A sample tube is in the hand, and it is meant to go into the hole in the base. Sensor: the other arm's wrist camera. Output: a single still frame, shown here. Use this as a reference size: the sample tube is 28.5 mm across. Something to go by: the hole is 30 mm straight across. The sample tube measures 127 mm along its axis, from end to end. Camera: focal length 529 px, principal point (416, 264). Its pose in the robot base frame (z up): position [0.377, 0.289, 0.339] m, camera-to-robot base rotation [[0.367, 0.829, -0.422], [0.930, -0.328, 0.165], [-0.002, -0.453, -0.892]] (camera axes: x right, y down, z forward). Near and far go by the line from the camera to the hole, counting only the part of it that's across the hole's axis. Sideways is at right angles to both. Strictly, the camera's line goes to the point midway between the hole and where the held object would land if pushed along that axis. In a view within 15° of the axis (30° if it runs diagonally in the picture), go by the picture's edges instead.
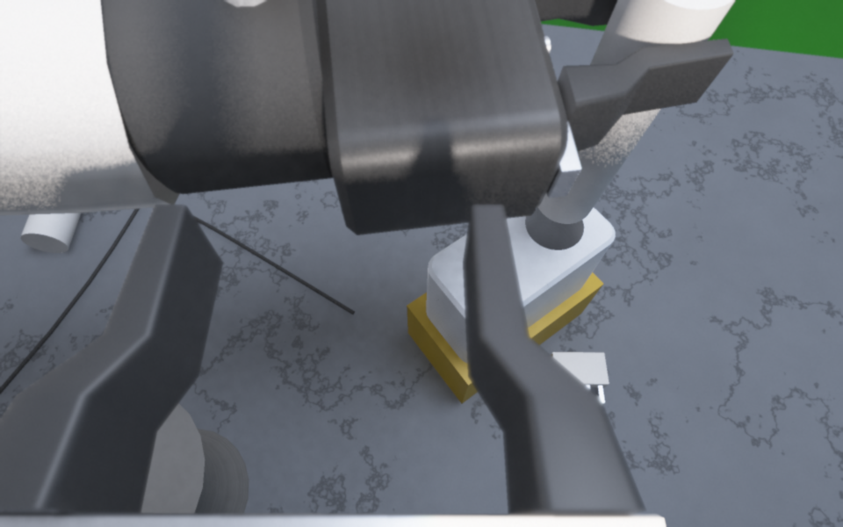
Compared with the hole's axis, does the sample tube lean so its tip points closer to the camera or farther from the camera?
Farther

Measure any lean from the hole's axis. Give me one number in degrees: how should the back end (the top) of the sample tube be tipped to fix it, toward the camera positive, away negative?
-4.4°

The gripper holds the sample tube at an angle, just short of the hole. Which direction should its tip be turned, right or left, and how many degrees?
Right, 2.9 degrees

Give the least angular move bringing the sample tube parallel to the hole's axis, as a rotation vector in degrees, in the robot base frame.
[-1, -5, 0]

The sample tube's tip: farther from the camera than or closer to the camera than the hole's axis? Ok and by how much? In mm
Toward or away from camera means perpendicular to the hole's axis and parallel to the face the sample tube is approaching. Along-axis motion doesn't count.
Farther, 6.0 mm

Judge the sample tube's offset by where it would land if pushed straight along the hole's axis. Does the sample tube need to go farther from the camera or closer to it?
Closer to the camera, by 6.0 mm.

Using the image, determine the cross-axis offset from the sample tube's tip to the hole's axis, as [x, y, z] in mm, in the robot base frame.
[4.8, -3.7, 0.0]

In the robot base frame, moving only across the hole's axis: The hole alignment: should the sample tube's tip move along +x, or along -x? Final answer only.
+x

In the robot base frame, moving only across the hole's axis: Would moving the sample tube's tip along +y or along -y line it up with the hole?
-y

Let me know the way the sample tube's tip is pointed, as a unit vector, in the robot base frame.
[-0.09, 0.02, -1.00]
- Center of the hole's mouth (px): (554, 224)
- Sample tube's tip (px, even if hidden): (563, 198)
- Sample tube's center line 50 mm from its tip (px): (596, 138)
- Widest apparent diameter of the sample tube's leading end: 53 px
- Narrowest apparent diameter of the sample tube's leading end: 45 px
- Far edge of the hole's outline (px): (564, 202)
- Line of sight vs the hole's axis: 34.1°
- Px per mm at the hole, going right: 2.0
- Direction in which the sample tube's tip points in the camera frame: [-0.01, 0.37, 0.93]
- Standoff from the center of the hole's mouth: 14.8 mm
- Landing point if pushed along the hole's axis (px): (556, 214)
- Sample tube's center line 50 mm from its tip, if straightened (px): (593, 129)
